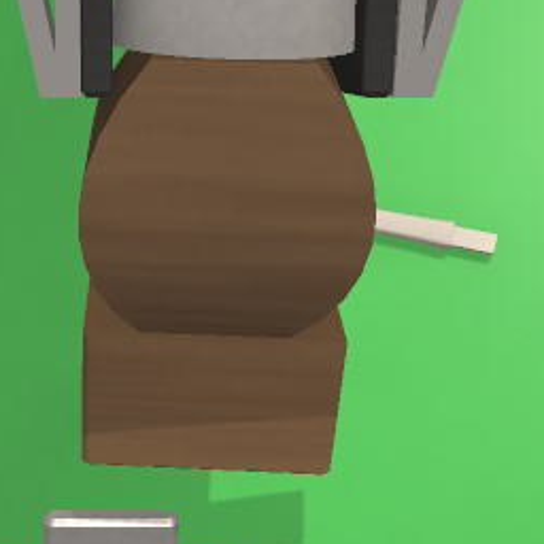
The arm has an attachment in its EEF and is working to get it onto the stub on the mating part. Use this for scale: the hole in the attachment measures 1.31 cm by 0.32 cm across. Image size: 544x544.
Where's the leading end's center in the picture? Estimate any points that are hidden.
(203, 434)
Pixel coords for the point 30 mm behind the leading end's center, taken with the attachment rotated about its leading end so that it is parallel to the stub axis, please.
(223, 101)
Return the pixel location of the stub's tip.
(111, 514)
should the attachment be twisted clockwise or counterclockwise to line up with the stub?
counterclockwise
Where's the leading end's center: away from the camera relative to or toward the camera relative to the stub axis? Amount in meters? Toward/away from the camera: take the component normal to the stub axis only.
Away, 0.001 m
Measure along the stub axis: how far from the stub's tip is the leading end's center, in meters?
0.009 m
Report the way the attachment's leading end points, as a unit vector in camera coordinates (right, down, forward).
[-0.01, 0.88, 0.47]
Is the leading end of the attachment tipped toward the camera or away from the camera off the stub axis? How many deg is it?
0 degrees
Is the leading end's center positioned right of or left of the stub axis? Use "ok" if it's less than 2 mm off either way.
Right
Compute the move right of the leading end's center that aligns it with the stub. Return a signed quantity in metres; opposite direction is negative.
-0.008
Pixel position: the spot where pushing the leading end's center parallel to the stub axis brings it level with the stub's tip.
(198, 514)
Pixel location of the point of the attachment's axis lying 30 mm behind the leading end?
(227, 100)
